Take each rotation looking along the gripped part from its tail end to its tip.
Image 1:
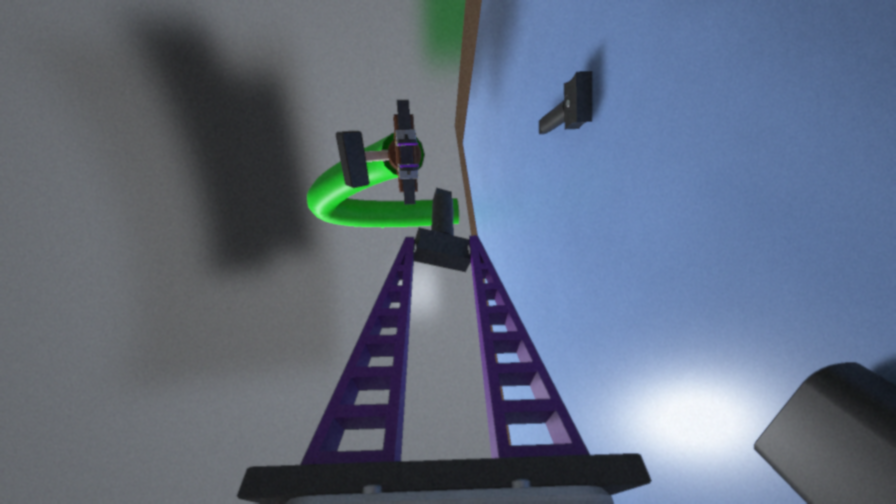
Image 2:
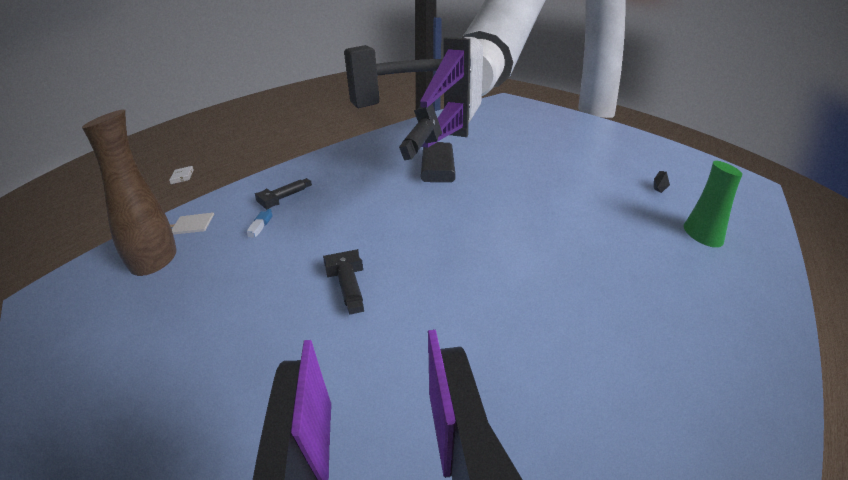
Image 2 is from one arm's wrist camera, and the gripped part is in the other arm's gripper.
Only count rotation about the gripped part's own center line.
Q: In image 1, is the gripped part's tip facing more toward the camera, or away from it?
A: Away
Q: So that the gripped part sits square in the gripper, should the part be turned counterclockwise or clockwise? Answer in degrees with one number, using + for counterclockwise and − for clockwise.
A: 18
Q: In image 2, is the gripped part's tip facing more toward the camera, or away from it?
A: Toward
